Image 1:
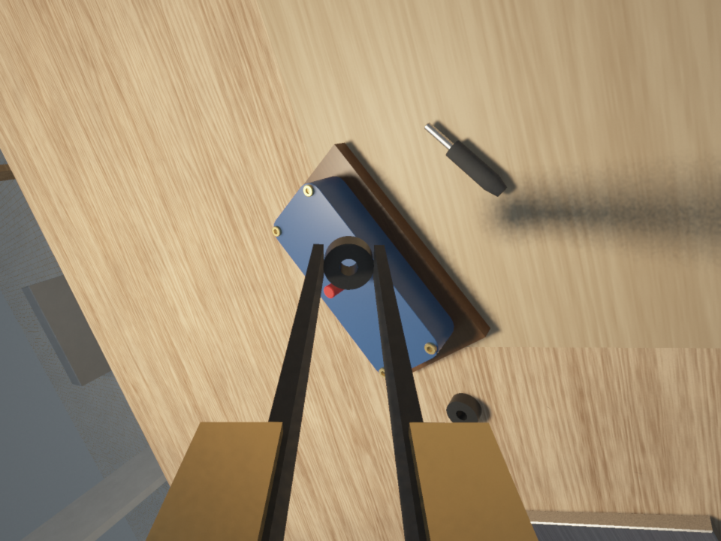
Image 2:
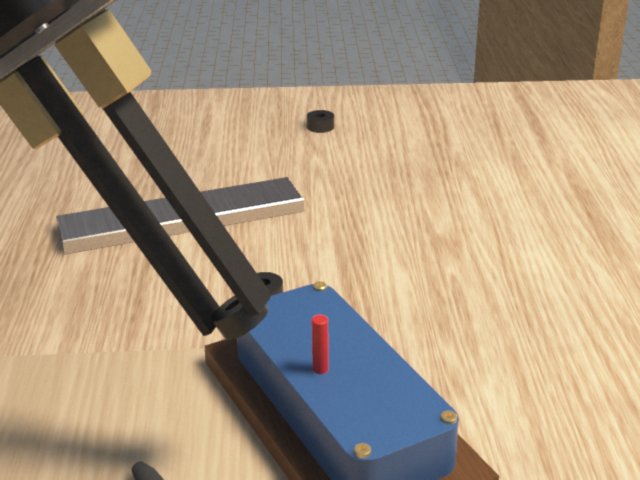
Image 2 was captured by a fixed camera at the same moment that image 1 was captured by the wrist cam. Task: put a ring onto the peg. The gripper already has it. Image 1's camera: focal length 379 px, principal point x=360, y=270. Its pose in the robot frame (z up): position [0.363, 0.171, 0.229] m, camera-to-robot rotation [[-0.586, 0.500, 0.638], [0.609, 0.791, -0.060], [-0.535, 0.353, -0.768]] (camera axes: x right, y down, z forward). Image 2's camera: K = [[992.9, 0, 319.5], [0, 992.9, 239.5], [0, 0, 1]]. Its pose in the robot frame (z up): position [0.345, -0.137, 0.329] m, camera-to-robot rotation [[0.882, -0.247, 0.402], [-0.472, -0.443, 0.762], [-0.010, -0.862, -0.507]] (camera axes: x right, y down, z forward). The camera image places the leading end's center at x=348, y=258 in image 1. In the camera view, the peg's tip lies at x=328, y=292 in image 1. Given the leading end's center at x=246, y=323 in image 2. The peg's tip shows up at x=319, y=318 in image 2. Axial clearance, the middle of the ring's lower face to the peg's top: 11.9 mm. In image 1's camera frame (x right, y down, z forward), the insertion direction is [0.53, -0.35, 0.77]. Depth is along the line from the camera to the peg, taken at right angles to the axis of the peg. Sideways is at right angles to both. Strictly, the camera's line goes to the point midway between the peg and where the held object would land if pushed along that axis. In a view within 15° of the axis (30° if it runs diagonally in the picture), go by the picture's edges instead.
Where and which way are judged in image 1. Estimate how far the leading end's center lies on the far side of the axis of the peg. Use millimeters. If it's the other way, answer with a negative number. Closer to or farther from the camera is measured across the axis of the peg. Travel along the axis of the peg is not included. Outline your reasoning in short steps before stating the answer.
Image 1: leading end at x=348, y=258, peg at x=328, y=292
Image 2: leading end at x=246, y=323, peg at x=319, y=318
Let g be the gap along the axis, d the offset away from image 1's camera, and s the offset downward in image 1
s ≈ -8.4 mm
In image 1 it looks -15.1 mm out along the axis: 0.72 g + 0.7 d + 0.02 s = -15.1
In image 2 it looks -28.3 mm across the axis (right is positive): 0.94 d - 0.35 s = -28.3
Solving: g = 11.6 mm, d = -33.2 mm
Final answer: -33.2
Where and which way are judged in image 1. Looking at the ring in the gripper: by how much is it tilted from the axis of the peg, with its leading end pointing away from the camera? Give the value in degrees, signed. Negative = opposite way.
+27
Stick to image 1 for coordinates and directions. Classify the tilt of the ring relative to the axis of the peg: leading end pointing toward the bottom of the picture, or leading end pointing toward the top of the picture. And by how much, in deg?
20 degrees up
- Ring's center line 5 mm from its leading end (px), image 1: x=348, y=263
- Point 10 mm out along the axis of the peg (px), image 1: x=316, y=300
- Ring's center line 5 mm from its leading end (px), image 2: x=239, y=313
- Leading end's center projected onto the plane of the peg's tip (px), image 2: x=248, y=348
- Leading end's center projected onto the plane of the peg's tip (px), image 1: x=363, y=249
